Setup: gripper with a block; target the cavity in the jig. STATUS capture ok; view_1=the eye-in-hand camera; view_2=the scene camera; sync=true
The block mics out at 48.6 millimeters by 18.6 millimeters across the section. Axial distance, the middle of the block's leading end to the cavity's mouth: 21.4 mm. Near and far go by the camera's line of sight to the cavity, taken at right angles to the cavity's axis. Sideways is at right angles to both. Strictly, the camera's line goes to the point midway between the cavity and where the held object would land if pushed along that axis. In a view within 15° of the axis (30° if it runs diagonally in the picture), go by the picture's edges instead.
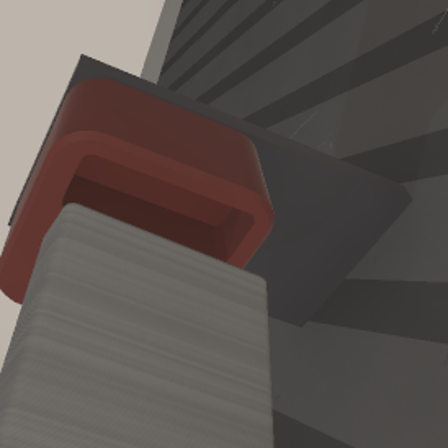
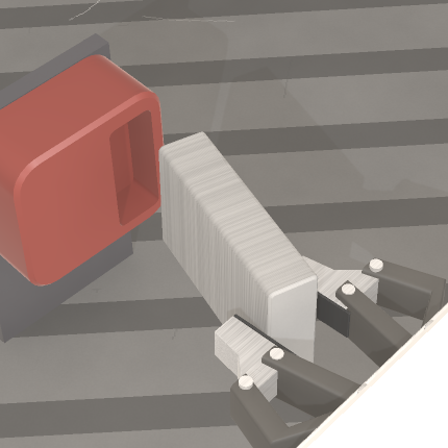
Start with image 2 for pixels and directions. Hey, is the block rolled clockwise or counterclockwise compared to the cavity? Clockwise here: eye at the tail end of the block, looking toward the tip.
clockwise
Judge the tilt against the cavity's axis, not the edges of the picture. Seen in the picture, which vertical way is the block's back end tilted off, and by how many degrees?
Down, 12°
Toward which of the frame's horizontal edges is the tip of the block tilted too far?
Toward the top edge
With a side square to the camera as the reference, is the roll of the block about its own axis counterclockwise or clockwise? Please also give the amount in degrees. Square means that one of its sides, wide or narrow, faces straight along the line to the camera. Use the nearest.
24 deg clockwise
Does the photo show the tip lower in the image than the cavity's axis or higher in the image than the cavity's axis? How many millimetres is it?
5.7 mm higher
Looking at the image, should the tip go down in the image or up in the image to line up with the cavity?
down
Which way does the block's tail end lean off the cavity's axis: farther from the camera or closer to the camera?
closer
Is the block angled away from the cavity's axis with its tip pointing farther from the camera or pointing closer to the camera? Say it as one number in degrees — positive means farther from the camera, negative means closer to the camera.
8
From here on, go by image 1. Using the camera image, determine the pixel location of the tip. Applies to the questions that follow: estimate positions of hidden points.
(154, 257)
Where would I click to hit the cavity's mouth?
(158, 211)
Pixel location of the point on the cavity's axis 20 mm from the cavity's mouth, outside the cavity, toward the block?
(158, 270)
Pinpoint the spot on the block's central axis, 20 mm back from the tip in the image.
(142, 349)
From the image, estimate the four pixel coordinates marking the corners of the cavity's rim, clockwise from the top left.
(85, 151), (259, 217), (224, 265), (58, 206)
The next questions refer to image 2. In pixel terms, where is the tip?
(182, 186)
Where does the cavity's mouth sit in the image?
(135, 169)
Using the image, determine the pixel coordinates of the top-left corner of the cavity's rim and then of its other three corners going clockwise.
(108, 134), (150, 107), (159, 201), (120, 228)
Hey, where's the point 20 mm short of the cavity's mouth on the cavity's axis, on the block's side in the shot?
(170, 197)
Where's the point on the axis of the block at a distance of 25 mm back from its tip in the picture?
(215, 230)
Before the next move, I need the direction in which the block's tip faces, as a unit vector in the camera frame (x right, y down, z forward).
[-0.46, -0.60, 0.65]
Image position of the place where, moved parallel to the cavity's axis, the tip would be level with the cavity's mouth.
(143, 156)
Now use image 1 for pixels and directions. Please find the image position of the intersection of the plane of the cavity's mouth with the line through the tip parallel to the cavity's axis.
(155, 194)
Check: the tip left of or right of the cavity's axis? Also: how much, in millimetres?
1.0 mm left
